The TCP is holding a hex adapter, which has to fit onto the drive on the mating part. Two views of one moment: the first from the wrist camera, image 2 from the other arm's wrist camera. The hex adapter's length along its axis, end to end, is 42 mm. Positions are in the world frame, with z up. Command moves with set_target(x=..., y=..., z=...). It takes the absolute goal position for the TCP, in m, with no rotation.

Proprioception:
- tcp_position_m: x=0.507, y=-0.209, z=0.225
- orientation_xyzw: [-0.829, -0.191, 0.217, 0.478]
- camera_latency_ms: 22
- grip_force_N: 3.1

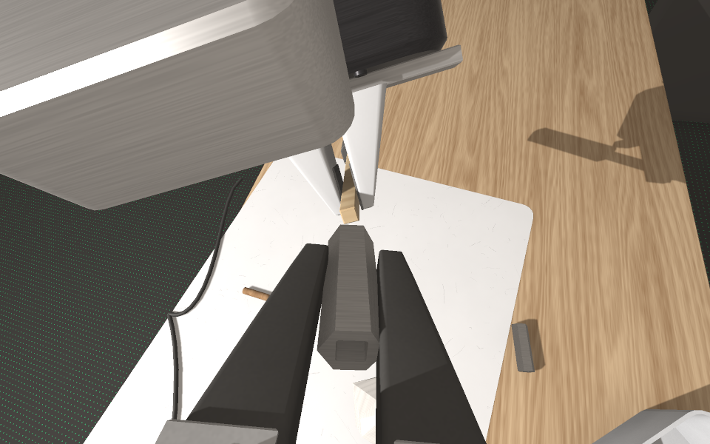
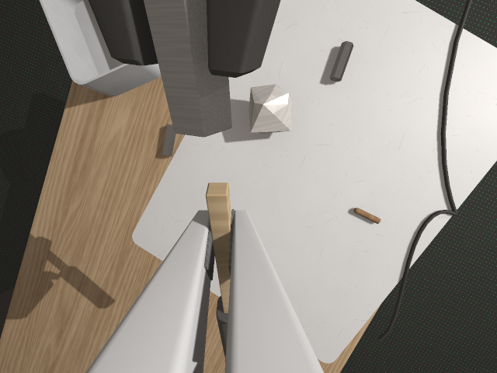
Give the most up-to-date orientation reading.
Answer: [-0.829, -0.191, 0.217, 0.478]

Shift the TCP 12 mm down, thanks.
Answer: set_target(x=0.507, y=-0.209, z=0.213)
